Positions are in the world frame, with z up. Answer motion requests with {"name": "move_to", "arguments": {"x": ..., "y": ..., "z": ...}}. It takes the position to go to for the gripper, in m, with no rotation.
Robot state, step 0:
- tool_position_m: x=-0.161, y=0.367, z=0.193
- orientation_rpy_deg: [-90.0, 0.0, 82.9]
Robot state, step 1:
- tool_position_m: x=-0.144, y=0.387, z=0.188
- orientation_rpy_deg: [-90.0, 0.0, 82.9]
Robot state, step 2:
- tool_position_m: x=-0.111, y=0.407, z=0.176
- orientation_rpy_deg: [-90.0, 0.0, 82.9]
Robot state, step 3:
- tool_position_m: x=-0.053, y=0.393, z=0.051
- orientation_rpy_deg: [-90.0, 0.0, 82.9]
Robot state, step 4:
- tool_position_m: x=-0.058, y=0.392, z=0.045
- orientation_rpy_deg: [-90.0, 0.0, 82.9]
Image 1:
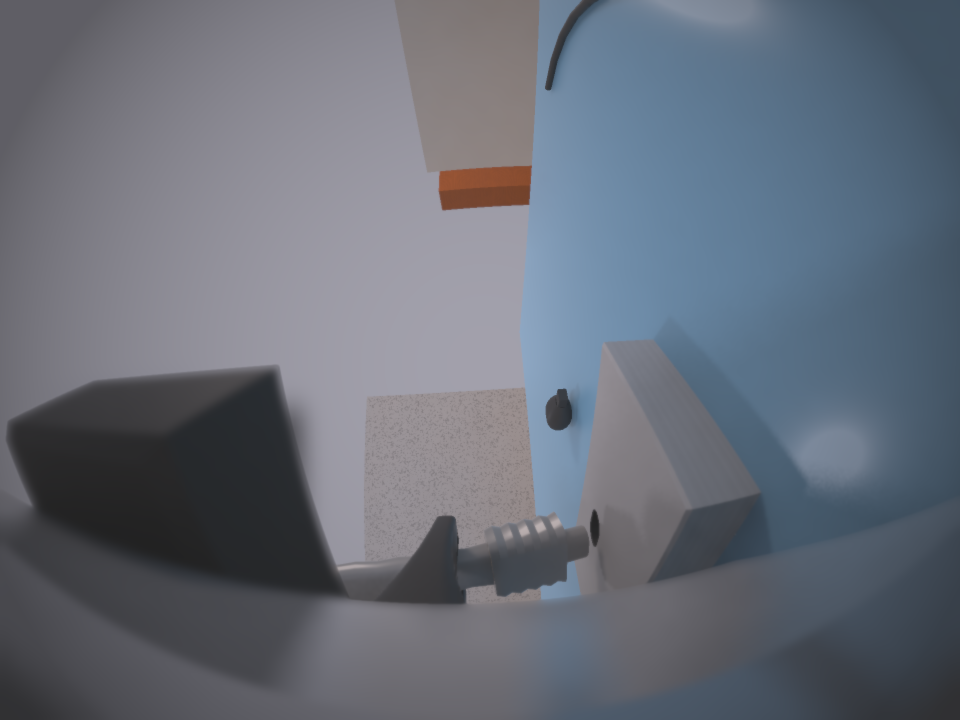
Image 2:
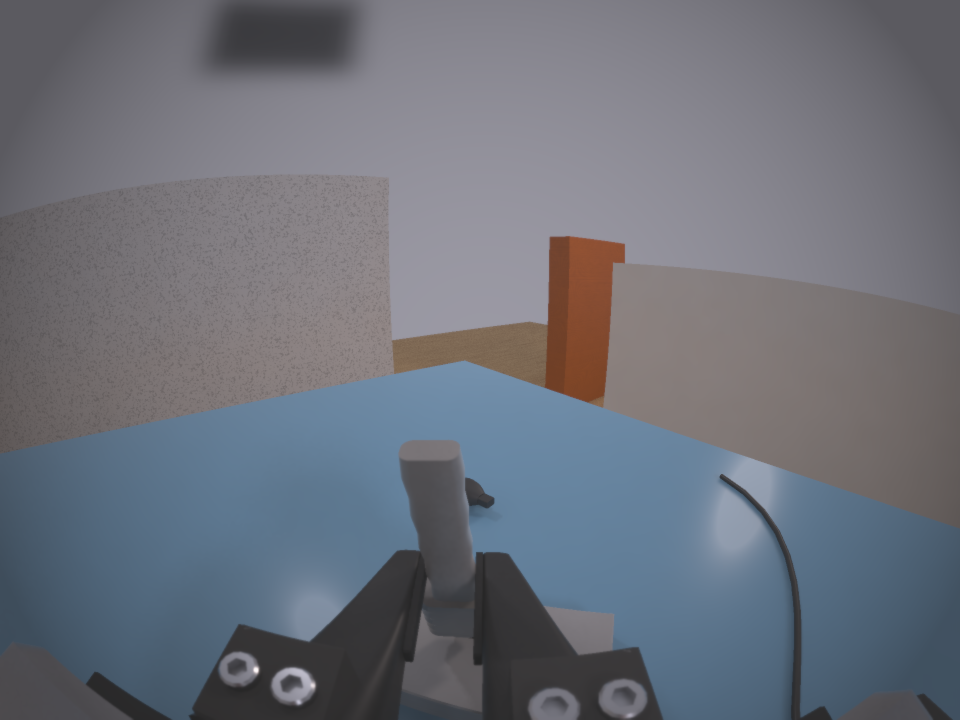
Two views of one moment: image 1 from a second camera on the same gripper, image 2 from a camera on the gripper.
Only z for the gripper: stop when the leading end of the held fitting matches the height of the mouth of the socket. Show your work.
Now at x=-0.058, y=0.392, z=0.045
Move by x=0.000, y=0.000, z=-0.003
x: -0.058 + 0.000 = -0.058
y: 0.392 + 0.000 = 0.392
z: 0.045 - 0.003 = 0.042
Answer: {"name": "move_to", "arguments": {"x": -0.058, "y": 0.392, "z": 0.042}}
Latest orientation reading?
[-90.0, 0.0, 82.9]
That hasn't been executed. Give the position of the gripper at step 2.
x=-0.111, y=0.407, z=0.176
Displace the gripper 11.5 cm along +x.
{"name": "move_to", "arguments": {"x": 0.057, "y": 0.392, "z": 0.045}}
